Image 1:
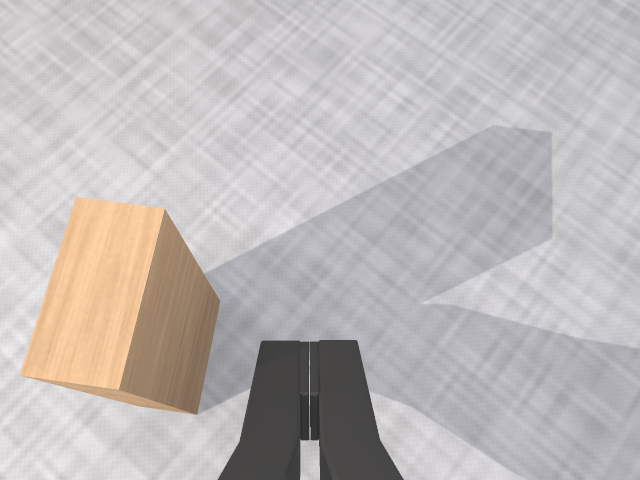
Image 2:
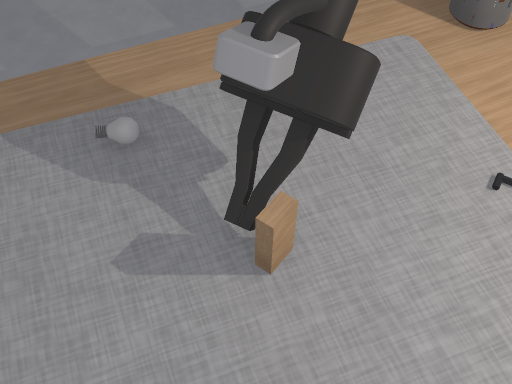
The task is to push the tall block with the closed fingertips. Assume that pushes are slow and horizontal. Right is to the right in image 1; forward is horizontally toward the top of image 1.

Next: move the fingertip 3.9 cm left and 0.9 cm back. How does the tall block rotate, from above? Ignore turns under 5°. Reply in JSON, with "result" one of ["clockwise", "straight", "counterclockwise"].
{"result": "clockwise"}
